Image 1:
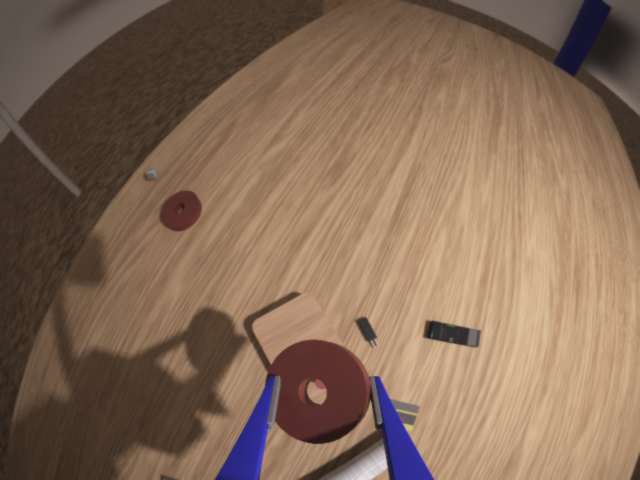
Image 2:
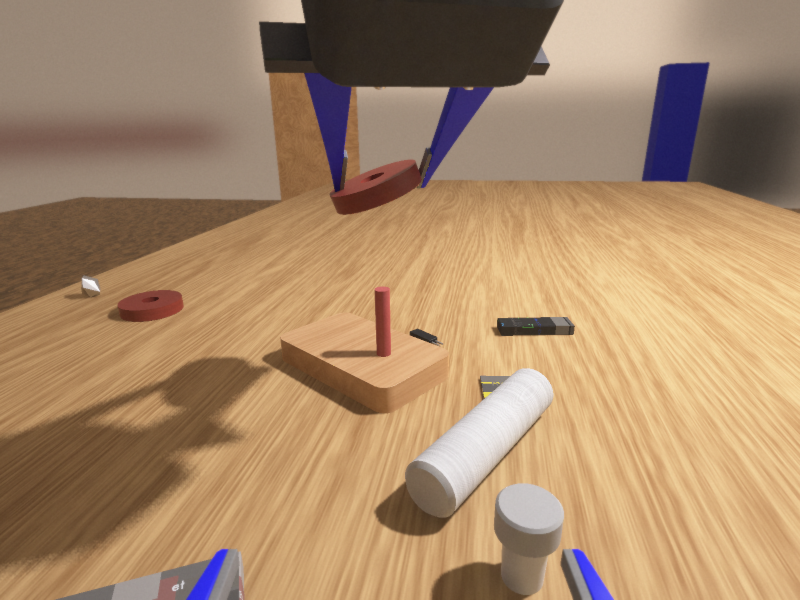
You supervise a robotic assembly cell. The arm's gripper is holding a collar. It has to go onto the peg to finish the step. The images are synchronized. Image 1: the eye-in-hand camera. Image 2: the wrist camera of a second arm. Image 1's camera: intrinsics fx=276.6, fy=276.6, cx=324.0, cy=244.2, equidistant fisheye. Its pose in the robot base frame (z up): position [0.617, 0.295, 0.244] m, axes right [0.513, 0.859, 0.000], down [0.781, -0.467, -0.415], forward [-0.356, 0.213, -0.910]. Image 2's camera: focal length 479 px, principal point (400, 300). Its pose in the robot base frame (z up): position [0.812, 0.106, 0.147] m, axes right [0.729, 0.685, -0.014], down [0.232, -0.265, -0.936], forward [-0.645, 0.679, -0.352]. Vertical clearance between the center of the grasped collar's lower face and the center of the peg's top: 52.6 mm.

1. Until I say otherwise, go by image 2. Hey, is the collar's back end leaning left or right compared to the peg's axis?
Left
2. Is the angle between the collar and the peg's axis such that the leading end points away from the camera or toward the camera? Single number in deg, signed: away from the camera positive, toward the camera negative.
4
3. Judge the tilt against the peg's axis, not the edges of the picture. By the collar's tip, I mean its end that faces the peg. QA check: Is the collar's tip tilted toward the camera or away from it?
The tip is tilted 4° away from the camera.
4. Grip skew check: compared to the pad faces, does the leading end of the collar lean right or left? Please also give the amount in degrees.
Right, 20 degrees
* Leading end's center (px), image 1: (320, 390)
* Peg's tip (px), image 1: (321, 382)
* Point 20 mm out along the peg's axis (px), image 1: (321, 385)
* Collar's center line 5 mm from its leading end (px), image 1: (316, 391)
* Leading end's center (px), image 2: (379, 195)
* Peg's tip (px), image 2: (382, 289)
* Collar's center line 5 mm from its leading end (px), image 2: (375, 186)
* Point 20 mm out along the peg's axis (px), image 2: (381, 255)
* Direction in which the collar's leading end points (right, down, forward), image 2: [0.34, 0.85, 0.41]
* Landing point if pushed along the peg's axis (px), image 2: (381, 289)
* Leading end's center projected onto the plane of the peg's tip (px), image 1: (321, 382)
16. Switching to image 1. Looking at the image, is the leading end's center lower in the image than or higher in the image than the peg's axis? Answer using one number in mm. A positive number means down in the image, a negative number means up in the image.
0.0
